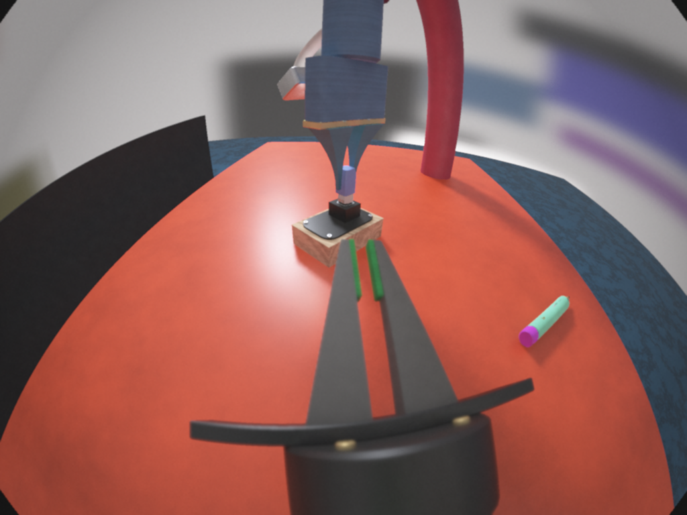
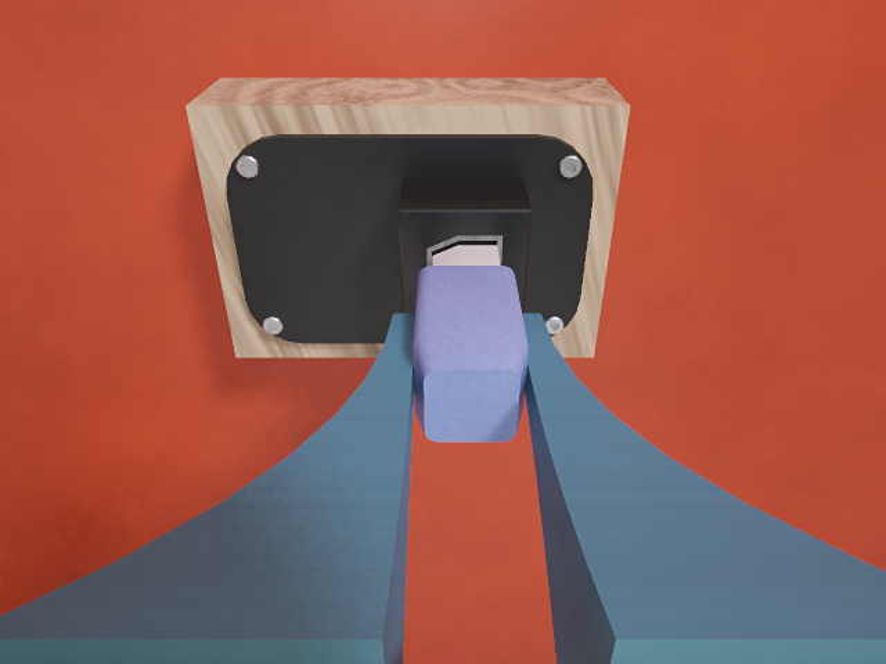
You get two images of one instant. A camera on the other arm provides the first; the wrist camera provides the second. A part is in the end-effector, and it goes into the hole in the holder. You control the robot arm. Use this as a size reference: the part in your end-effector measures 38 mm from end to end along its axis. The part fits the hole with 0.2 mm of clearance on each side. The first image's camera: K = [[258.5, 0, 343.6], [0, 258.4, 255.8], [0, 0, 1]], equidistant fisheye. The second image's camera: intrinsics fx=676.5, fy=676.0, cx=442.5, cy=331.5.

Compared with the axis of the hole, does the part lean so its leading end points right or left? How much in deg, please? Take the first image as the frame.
0°
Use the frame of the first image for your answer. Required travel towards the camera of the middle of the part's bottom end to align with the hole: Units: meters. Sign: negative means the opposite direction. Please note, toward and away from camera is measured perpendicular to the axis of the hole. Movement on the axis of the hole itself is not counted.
0.000
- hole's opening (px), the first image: (344, 202)
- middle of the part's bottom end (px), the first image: (344, 201)
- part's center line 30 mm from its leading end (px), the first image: (346, 175)
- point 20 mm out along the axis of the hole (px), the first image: (345, 185)
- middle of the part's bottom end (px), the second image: (464, 278)
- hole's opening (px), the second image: (464, 275)
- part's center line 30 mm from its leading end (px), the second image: (469, 374)
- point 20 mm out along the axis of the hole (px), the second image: (467, 332)
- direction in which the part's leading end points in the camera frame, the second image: [0.00, -0.54, 0.84]
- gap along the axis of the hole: 0.001 m
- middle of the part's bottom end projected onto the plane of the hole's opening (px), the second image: (463, 275)
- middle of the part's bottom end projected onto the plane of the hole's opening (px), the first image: (344, 202)
